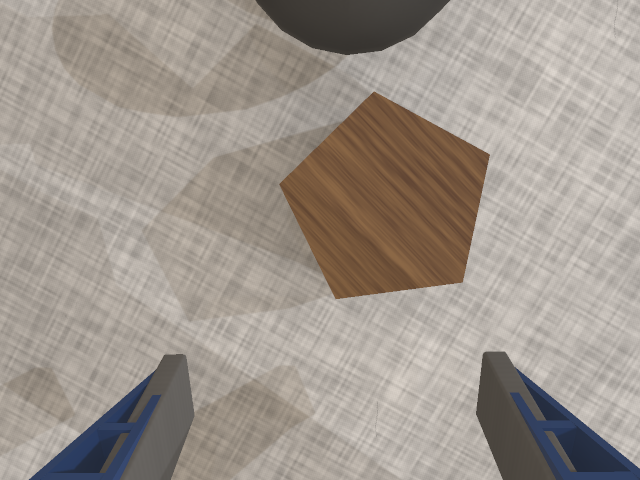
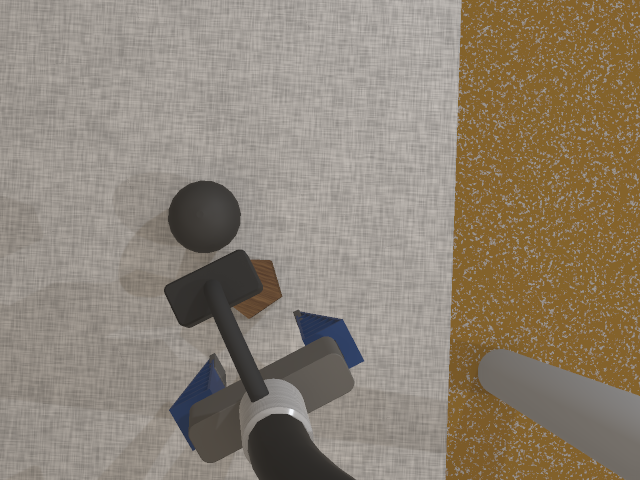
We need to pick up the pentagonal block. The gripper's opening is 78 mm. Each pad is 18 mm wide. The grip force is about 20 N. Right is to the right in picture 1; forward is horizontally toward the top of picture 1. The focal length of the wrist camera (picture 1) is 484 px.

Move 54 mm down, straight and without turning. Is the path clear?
No.

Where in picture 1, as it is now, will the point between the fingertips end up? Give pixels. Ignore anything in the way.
[333, 328]

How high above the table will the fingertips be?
-10 mm
